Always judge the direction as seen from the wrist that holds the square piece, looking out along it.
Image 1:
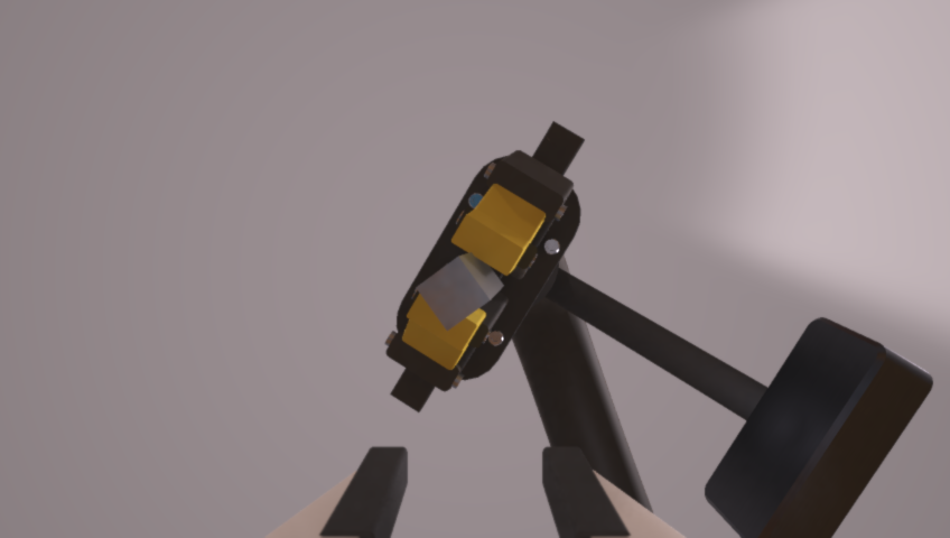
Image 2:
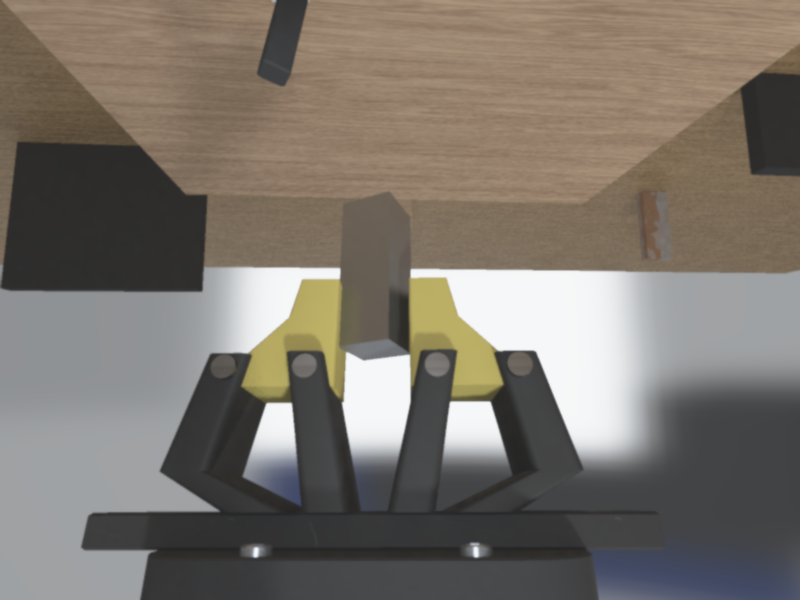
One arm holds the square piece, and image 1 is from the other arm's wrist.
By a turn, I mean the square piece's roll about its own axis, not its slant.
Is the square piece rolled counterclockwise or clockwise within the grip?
Counterclockwise
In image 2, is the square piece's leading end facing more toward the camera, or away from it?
Away
